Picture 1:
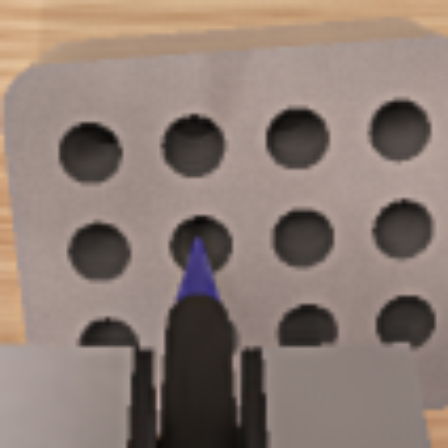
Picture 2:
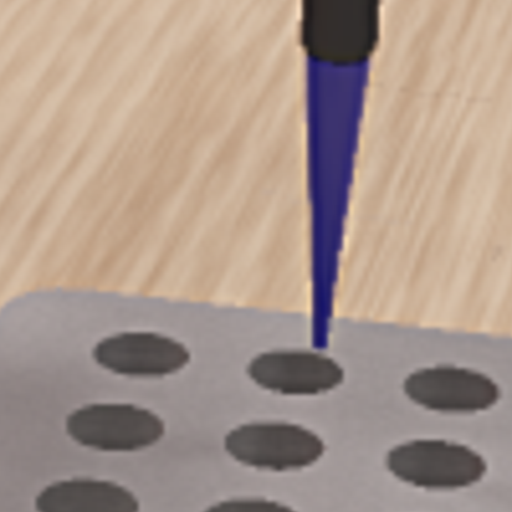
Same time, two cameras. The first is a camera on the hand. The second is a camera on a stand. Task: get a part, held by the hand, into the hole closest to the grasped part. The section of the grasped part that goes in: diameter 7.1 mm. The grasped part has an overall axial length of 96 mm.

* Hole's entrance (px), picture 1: (201, 246)
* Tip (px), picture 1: (198, 243)
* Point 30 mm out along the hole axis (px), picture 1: (201, 306)
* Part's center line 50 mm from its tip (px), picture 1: (198, 369)
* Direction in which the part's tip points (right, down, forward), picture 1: [0.00, -0.11, 0.99]
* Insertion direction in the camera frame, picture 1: [0.00, -0.11, 0.99]
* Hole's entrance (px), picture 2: (274, 445)
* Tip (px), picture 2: (319, 348)
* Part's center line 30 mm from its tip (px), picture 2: (335, 89)
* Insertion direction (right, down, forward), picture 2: [-0.02, 0.91, 0.40]
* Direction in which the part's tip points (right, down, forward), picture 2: [-0.02, 0.91, 0.40]
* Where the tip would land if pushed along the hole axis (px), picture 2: (313, 449)
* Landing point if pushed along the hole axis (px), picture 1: (198, 222)

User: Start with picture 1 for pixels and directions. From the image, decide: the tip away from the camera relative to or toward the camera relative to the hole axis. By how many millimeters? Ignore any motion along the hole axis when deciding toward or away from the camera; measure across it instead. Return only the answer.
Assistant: Toward, 4.2 mm

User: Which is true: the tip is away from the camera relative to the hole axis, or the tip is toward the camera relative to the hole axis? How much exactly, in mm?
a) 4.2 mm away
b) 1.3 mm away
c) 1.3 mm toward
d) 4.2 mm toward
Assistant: d

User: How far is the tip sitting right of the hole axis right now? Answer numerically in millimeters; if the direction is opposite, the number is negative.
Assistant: -0.5

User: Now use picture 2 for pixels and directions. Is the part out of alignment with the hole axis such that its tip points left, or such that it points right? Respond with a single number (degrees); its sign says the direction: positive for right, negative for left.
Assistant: 0
